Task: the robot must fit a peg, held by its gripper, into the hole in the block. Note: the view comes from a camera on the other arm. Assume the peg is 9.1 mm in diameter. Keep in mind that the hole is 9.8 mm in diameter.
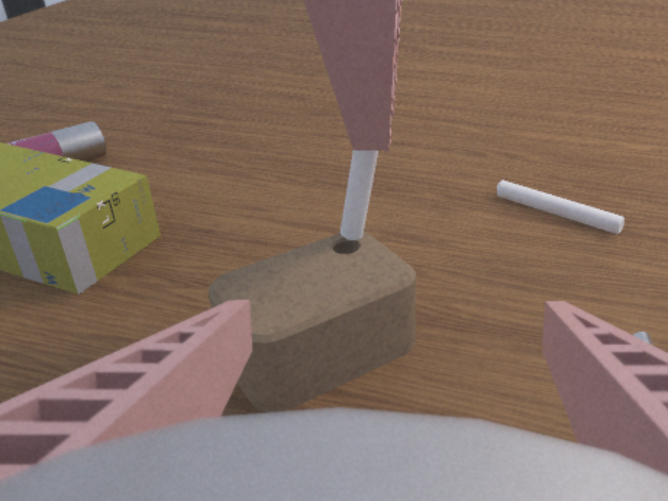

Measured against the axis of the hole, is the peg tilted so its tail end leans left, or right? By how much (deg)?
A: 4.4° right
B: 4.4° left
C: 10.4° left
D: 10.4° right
D

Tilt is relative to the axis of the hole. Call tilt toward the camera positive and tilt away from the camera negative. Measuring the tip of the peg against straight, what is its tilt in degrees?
-4.1°

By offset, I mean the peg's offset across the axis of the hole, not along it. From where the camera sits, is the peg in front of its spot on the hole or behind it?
behind

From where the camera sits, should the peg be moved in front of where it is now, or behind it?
in front
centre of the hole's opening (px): [345, 246]
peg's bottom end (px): [351, 235]
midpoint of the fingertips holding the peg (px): [374, 129]
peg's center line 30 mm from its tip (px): [362, 169]
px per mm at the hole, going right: 2.6

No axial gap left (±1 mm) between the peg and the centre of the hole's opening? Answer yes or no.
yes
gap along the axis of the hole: 1 mm
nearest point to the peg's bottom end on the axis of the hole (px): [345, 244]
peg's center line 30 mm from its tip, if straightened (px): [347, 166]
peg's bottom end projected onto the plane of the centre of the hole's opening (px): [351, 236]
